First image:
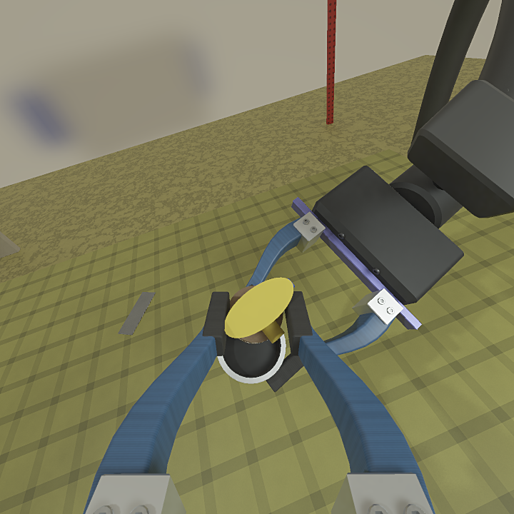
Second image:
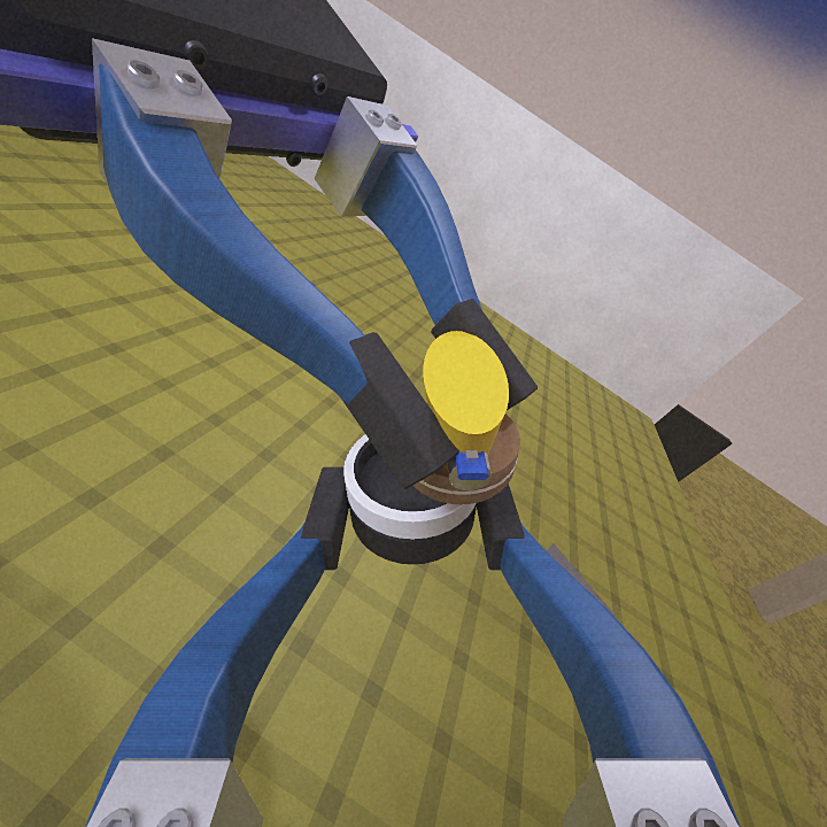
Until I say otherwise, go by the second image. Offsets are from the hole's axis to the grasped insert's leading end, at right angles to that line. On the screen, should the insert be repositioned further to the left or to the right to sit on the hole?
It should be repositioned further to the left.
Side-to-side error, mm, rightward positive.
12.9 mm
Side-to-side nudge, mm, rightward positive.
-12.9 mm
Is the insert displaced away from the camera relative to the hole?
No
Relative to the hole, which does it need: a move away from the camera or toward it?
away
